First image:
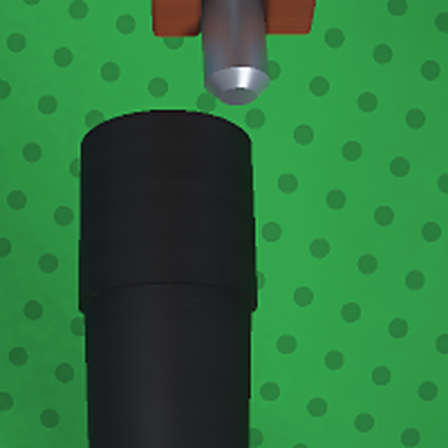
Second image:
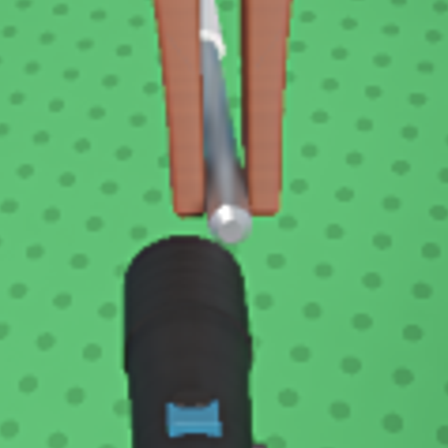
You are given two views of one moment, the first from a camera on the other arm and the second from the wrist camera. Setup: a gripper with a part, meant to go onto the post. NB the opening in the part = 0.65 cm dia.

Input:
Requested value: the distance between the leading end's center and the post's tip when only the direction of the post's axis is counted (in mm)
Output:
0.9

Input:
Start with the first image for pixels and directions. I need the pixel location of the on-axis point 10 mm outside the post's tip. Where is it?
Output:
[244, 198]

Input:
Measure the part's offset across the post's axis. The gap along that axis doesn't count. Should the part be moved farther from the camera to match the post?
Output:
No

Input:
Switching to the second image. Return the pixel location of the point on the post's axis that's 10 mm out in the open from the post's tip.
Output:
[237, 269]

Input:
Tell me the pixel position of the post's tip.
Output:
[231, 231]

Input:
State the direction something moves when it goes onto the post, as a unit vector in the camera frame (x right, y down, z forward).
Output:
[0.00, -0.30, 0.95]

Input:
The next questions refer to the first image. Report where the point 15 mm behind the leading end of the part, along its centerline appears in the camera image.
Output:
[167, 296]

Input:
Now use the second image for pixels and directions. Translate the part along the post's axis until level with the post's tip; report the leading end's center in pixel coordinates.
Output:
[183, 282]

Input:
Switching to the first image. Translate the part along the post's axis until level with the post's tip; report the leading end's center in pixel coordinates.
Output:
[165, 136]

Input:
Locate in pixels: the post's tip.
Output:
[238, 96]

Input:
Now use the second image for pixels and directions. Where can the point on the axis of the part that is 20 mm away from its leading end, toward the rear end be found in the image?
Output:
[188, 378]

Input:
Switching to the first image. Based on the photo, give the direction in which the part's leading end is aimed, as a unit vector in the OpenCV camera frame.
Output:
[0.01, -0.93, 0.36]

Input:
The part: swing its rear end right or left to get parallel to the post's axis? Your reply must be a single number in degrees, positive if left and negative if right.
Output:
-1

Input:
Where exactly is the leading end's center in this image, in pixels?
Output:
[166, 144]

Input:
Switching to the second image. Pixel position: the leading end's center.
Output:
[183, 285]

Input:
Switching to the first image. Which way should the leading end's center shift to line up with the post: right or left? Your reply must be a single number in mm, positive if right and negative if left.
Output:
6.9

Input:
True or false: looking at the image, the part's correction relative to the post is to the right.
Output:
True

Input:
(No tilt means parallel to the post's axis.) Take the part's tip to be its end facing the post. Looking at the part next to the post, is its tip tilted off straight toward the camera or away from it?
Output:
Its tip is tilted off toward the camera.

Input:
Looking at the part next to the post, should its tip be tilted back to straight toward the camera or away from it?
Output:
Its tip should be tilted back away from the camera.
